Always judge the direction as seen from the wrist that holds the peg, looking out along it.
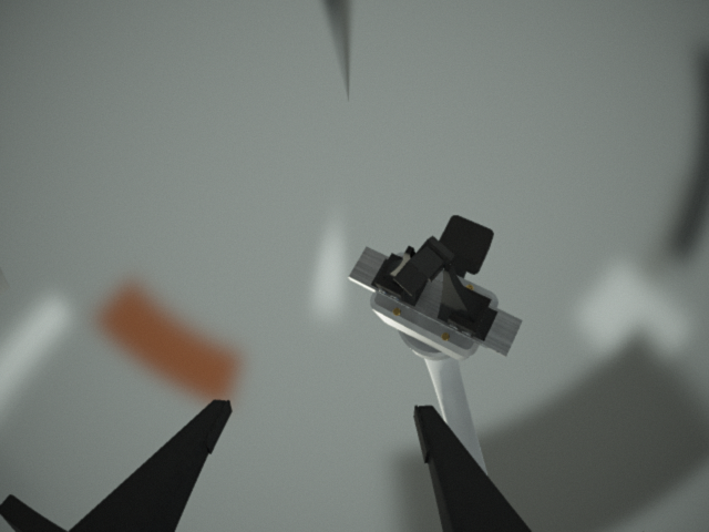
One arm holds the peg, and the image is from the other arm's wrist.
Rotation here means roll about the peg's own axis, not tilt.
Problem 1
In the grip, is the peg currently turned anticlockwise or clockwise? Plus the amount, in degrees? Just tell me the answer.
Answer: 20° anticlockwise
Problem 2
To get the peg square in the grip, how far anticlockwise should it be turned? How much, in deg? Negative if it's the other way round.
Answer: -20
